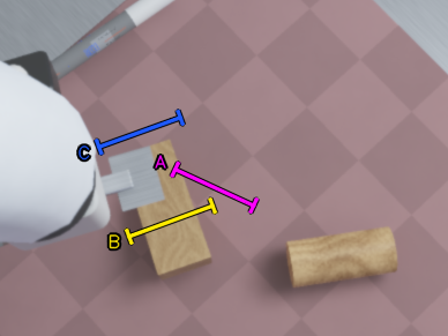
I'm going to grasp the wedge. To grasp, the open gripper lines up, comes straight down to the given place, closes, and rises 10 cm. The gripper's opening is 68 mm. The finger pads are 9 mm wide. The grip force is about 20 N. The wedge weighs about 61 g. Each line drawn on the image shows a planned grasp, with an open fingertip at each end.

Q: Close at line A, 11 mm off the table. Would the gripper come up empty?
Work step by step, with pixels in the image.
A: Open fingertips: (175, 169) and (253, 205)
Way in: a finger hits the wedge at (172, 172).
Answer: Yes.
